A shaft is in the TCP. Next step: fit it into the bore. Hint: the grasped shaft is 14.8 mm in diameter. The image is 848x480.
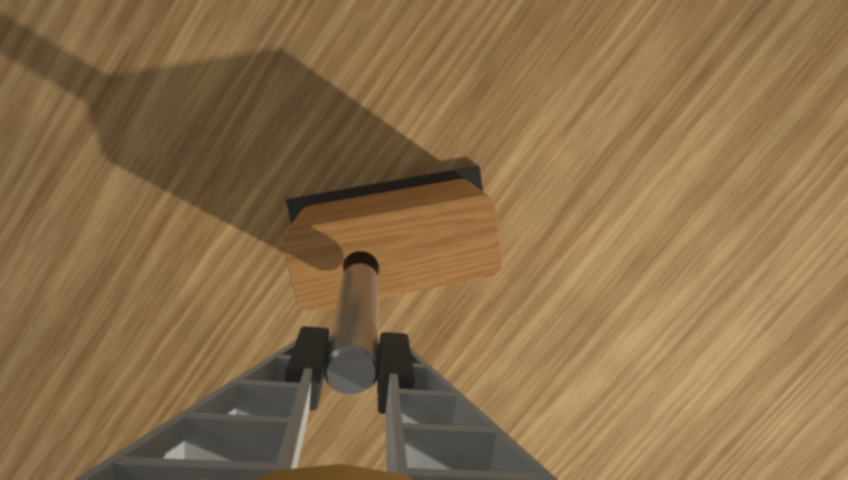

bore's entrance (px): (360, 268)
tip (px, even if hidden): (360, 280)
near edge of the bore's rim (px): (362, 250)
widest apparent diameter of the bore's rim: 38 px
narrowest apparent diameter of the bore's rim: 36 px
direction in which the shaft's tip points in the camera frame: [-0.09, -0.24, 0.97]
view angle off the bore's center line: 18 degrees
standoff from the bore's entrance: 7.5 mm
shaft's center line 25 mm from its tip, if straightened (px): (358, 302)
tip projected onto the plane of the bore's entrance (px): (360, 274)
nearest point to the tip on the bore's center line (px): (360, 274)
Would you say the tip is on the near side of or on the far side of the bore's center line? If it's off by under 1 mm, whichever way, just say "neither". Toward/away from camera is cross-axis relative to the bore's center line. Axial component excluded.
far side
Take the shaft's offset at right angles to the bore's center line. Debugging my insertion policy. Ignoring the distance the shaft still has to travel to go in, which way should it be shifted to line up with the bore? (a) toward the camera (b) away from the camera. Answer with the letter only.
a
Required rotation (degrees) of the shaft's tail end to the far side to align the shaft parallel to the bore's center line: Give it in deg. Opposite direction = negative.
0
